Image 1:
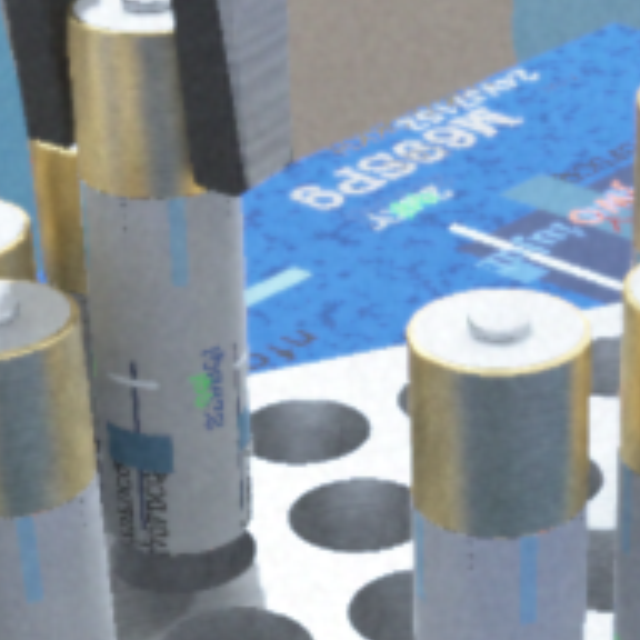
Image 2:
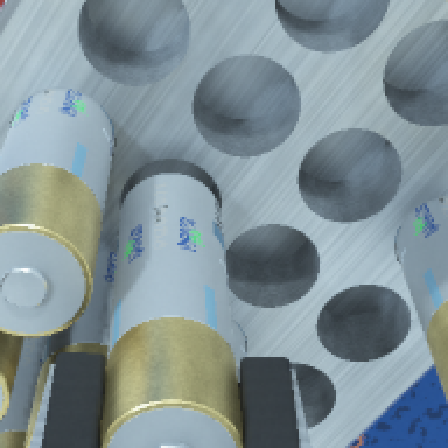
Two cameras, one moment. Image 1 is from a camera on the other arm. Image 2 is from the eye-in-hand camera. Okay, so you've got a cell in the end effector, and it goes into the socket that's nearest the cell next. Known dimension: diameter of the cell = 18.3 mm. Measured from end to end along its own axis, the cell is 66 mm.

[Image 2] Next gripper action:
It's lined up and straight, so push it straight in.
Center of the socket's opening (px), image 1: (183, 552)
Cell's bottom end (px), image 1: (179, 517)
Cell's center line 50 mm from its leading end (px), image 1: (157, 134)
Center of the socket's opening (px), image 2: (171, 205)
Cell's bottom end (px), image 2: (170, 218)
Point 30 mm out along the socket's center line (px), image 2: (168, 293)
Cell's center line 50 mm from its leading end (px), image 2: (171, 387)
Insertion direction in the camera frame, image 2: [0.01, -0.57, 0.83]
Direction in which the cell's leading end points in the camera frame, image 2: [-0.01, -0.55, 0.84]
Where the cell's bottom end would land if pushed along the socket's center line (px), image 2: (171, 205)
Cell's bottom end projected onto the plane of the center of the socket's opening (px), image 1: (182, 552)
